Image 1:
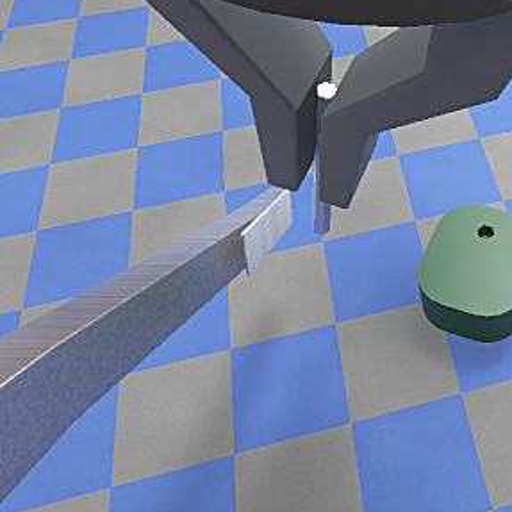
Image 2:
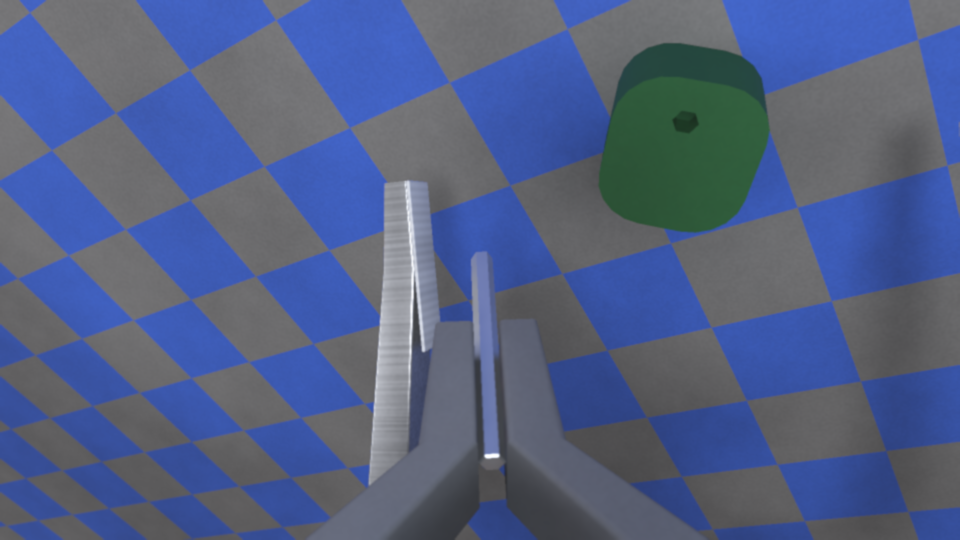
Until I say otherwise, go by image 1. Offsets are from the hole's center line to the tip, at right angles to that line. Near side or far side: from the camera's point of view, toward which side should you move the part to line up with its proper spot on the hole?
Far side
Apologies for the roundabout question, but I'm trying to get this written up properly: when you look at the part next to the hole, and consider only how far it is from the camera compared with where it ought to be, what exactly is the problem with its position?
It's too close to the camera
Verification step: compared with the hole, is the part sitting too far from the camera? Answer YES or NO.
NO
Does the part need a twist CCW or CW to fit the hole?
It needs a 5.9° twist CW.
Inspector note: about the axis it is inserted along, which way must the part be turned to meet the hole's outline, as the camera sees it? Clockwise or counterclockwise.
clockwise
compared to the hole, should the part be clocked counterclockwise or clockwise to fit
clockwise
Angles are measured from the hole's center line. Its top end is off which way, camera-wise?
Toward the camera.
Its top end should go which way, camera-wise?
Away from the camera.
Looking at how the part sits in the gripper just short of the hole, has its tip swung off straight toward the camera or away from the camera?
Its tip has swung 6.9° away from the camera.
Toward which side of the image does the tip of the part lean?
Left
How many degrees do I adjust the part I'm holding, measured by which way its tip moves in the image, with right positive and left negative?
12.8°
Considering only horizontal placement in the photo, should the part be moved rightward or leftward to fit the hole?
It should be moved rightward.
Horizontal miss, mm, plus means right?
-41.0 mm
